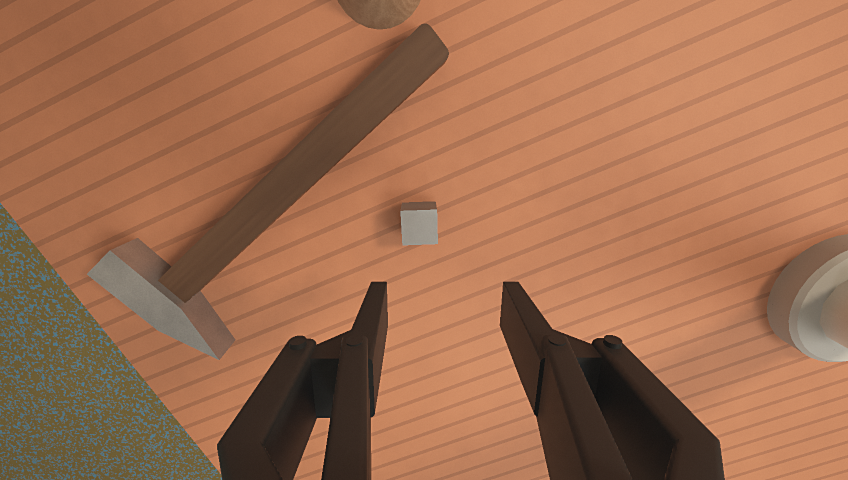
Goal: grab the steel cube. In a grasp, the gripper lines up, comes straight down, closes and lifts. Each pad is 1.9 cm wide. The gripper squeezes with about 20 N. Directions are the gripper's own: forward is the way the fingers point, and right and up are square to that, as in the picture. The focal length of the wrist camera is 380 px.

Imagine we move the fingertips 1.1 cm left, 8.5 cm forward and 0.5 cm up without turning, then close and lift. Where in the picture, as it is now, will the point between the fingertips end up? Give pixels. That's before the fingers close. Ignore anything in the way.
(417, 228)

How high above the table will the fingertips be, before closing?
2.4 cm

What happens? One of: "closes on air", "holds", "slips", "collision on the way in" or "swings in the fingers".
closes on air

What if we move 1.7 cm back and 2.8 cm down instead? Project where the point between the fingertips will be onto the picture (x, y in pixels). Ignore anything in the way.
(445, 394)

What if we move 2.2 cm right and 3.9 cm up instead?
(510, 205)

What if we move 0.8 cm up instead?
(445, 285)

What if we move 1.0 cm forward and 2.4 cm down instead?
(441, 343)

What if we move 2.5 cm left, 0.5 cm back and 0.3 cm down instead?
(377, 319)

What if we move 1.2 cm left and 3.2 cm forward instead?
(413, 271)

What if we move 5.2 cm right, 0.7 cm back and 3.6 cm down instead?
(572, 392)

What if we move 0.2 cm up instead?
(444, 299)
